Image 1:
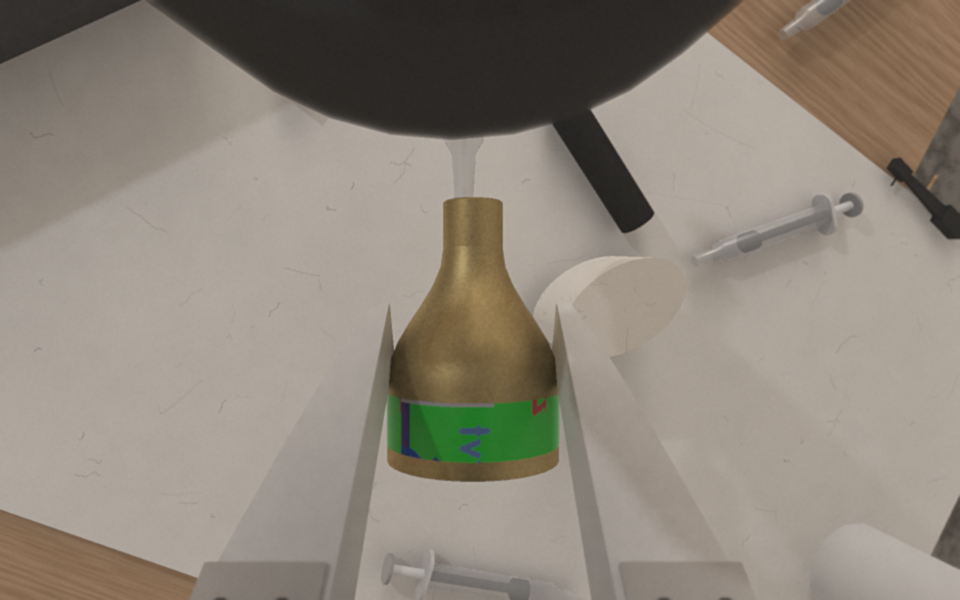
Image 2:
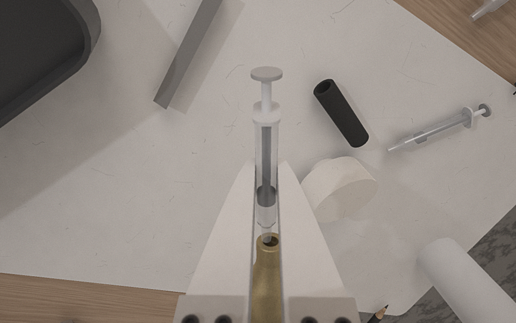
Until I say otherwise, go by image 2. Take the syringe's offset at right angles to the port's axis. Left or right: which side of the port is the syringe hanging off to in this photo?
left

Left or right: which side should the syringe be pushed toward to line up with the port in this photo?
right

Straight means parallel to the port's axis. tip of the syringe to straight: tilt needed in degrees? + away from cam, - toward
-6°

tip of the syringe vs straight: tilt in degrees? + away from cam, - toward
+6°

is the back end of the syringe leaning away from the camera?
no
